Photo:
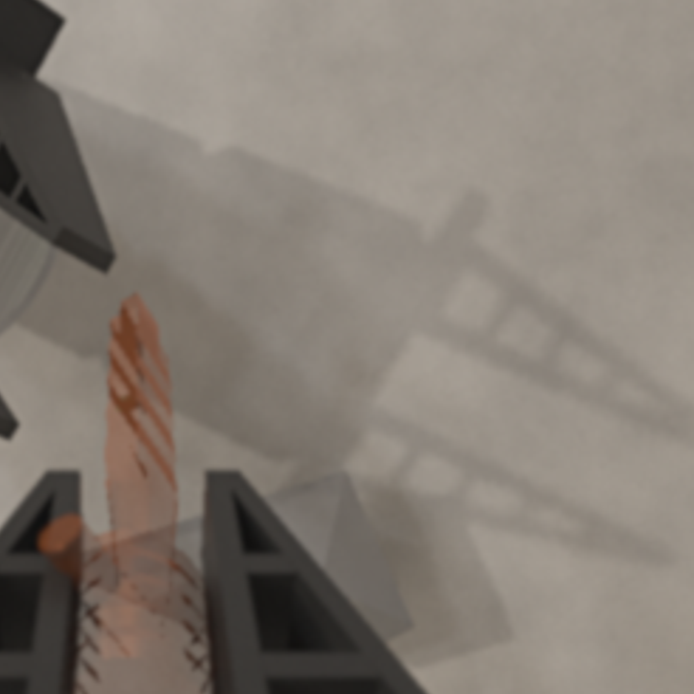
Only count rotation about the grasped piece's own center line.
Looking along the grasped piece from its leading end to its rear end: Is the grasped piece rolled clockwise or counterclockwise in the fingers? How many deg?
Clockwise, 30 deg
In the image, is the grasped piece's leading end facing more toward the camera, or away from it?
Away
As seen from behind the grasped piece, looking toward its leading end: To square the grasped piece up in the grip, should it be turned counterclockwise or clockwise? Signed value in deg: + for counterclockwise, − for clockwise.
-30
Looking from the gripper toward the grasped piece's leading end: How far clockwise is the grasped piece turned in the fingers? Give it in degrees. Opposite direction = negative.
-30
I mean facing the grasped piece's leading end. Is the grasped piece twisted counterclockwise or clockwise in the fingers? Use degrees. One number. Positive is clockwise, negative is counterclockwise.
30
